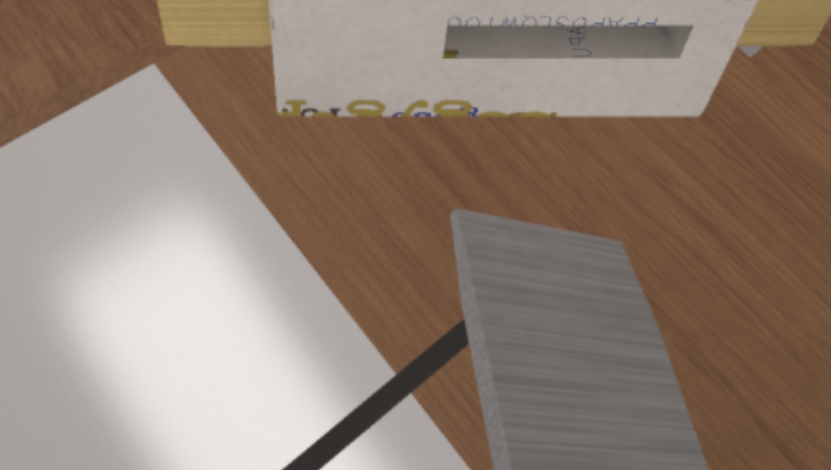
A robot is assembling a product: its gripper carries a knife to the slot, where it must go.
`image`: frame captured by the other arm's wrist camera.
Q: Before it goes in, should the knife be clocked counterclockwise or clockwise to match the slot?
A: counterclockwise
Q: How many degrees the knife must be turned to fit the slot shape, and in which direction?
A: 25.9° counterclockwise
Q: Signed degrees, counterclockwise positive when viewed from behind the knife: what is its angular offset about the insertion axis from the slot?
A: -25.9
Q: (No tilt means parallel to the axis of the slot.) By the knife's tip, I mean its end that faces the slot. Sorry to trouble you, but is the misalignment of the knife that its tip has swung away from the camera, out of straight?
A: No
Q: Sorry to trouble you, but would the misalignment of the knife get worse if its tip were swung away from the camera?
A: No
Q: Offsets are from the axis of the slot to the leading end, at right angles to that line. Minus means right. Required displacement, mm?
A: -6.2 mm
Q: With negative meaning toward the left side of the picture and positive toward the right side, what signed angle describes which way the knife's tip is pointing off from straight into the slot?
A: -3.0°
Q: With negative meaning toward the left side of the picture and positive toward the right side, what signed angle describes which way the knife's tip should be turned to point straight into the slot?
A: +3.0°
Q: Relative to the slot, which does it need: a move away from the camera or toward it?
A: toward
